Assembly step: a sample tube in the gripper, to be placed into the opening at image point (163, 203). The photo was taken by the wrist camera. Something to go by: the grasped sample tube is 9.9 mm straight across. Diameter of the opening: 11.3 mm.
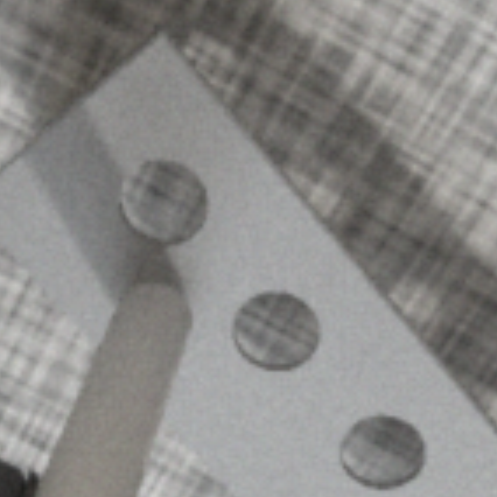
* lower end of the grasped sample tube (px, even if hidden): [155, 315]
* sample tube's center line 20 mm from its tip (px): [127, 387]
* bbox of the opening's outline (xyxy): [118, 159, 208, 246]
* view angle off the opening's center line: 22.3 degrees
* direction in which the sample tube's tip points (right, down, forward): [0.16, -0.47, 0.87]
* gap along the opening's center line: 1.9 mm
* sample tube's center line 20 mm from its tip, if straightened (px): [129, 388]
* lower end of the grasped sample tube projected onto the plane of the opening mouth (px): [157, 309]
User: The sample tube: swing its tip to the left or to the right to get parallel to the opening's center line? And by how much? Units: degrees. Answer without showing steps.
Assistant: left, 0.6 degrees
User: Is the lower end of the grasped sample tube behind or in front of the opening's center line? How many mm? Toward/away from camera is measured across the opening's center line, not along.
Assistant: behind, 13.8 mm
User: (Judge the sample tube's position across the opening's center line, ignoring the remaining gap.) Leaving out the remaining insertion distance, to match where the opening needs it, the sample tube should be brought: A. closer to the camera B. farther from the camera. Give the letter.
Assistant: A
